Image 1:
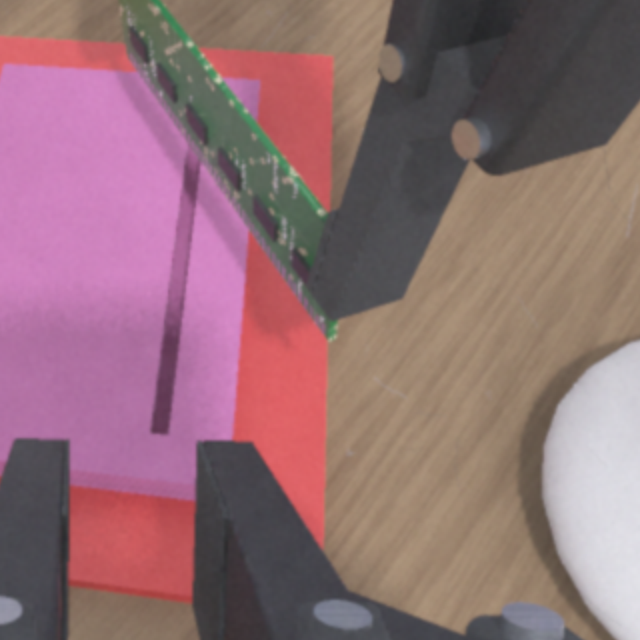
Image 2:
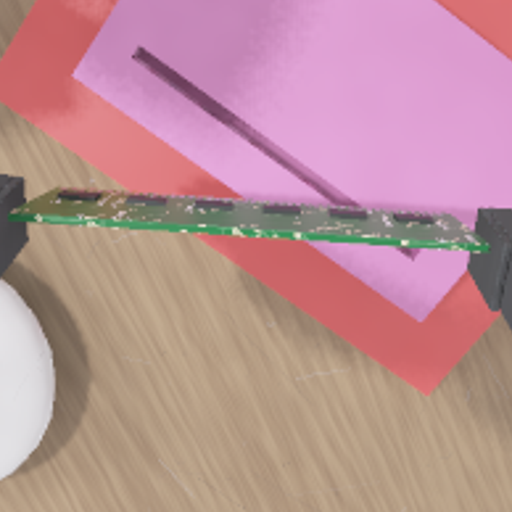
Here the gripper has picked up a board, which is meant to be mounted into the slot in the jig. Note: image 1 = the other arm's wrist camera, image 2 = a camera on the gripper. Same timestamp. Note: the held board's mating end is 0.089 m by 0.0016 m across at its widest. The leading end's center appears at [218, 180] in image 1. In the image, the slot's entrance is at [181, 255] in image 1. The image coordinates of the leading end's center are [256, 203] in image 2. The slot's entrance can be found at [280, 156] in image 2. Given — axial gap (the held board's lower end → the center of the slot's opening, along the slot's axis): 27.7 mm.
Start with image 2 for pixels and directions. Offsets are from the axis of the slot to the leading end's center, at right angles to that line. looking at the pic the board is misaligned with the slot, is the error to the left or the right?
to the left
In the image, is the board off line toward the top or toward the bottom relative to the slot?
Toward the bottom
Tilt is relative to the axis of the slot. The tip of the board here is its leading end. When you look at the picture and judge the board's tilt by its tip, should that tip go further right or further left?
The tip should go further right.
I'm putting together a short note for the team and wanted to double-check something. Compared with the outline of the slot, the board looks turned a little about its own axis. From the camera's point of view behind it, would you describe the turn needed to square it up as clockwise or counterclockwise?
Clockwise
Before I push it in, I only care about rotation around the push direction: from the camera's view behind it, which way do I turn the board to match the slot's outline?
Clockwise
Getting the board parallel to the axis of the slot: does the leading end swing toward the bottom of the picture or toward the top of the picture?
Up
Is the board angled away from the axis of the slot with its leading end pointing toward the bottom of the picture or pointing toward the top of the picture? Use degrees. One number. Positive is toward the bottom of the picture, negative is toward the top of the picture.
4
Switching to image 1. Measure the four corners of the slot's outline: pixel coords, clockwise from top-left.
[191, 112], [206, 113], [168, 435], [149, 432]
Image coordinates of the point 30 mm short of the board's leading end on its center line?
[211, 73]
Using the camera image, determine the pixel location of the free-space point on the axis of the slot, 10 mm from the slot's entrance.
[182, 229]
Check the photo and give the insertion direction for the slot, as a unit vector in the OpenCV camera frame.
[0.07, 0.58, 0.81]
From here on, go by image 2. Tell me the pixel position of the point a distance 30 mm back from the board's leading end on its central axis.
[252, 232]
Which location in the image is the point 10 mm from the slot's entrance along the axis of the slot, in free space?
[278, 164]
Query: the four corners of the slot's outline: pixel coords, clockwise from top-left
[139, 45], [421, 249], [412, 260], [131, 58]
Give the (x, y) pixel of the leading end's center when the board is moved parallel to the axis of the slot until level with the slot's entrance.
[264, 177]
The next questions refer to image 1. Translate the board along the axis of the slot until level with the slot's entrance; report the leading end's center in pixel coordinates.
[212, 258]
